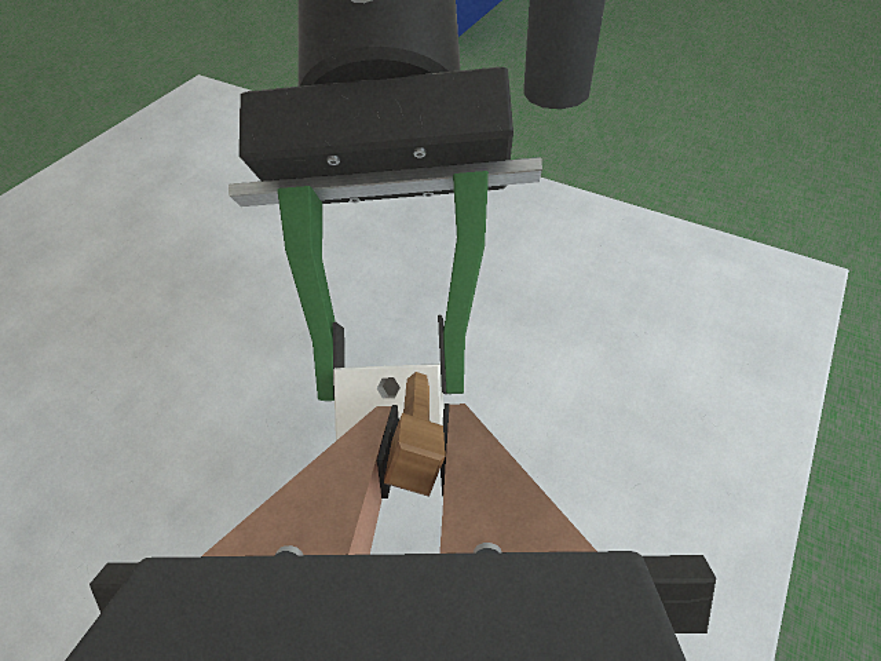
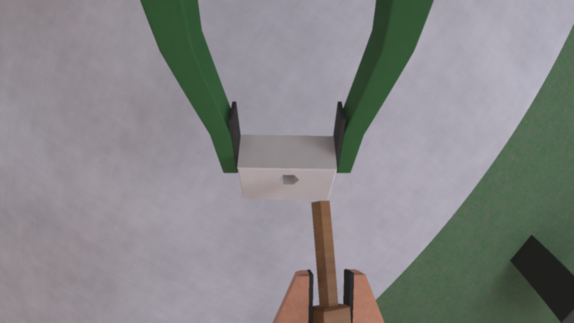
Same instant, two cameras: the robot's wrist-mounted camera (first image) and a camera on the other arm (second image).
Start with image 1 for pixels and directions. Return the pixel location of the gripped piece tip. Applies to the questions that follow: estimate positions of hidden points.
(418, 382)

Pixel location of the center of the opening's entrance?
(388, 388)

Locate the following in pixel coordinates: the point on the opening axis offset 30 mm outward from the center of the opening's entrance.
(371, 395)

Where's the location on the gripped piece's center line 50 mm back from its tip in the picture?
(414, 453)

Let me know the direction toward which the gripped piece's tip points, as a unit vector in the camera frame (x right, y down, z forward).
[-0.03, -0.26, 0.97]

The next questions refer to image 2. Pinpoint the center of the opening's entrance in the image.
(288, 179)

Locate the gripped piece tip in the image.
(320, 202)

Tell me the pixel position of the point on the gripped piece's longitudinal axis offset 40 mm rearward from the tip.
(328, 304)

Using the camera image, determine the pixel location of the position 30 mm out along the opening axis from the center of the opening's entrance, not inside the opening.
(288, 249)

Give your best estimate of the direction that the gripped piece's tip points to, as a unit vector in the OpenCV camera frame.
[-0.07, -0.96, 0.28]

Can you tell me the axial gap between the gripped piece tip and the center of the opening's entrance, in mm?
11.4 mm

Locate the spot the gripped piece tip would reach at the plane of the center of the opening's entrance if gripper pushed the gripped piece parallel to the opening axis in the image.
(319, 177)

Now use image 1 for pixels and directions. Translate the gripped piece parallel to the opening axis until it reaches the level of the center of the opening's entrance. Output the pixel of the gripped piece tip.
(421, 380)

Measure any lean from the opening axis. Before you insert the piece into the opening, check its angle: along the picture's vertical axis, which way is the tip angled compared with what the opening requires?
Up

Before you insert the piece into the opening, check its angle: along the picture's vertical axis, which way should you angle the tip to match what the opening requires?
Down

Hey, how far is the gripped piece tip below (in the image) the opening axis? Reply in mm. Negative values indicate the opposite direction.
-2.8

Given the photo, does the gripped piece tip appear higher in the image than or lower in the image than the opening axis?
higher

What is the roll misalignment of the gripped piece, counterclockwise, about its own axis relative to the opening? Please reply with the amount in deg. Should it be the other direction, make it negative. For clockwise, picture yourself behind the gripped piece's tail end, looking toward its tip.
-22

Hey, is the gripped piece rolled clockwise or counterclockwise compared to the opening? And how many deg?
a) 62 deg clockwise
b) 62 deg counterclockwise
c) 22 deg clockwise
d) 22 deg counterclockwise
c

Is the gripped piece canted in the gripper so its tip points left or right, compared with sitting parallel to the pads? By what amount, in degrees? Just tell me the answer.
left, 5 deg

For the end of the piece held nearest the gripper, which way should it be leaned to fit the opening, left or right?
left

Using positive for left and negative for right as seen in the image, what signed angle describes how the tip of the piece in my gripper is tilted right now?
5°
